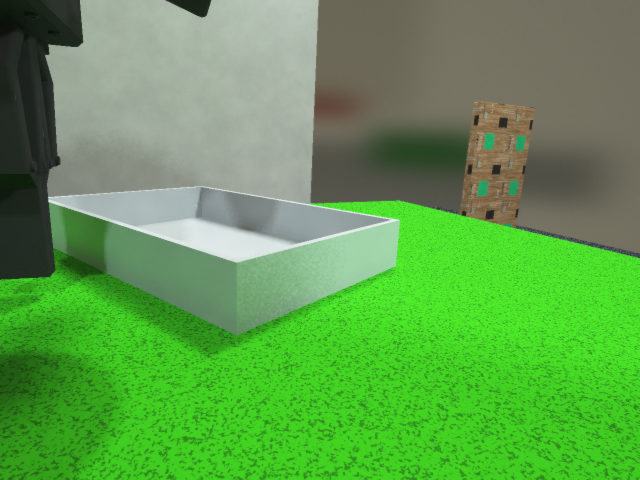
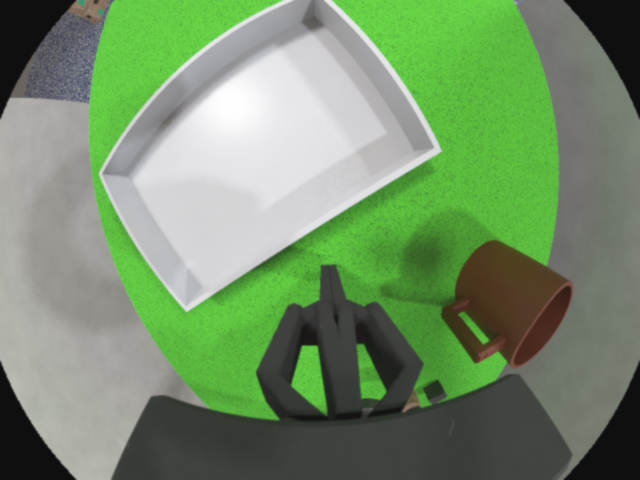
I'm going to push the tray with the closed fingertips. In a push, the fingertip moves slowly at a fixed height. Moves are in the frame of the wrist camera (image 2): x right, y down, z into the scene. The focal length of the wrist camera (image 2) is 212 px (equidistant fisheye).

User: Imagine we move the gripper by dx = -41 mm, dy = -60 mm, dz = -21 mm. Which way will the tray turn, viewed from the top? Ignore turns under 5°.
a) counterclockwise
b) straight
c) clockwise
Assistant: b

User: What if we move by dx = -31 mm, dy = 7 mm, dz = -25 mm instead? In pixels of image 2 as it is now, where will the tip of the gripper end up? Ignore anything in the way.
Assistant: (281, 294)
